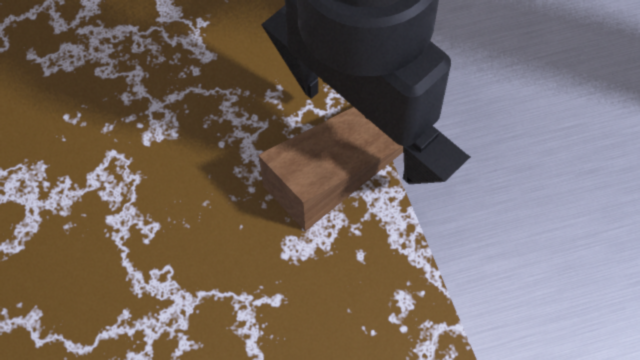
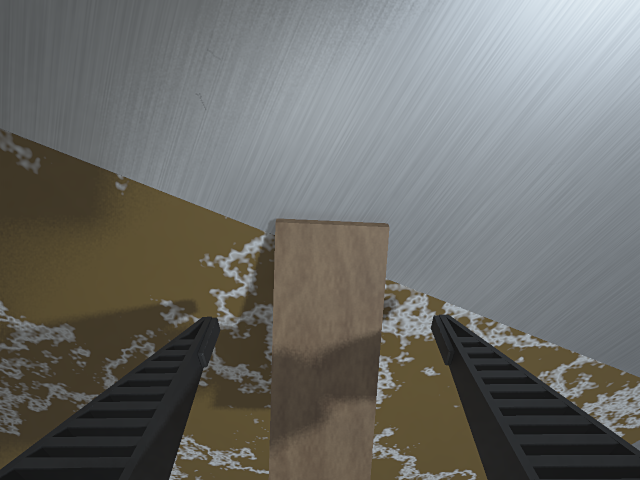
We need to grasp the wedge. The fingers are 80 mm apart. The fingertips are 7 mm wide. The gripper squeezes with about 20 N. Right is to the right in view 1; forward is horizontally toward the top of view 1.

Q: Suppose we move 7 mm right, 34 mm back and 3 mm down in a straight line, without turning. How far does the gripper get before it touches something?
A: About 23 mm
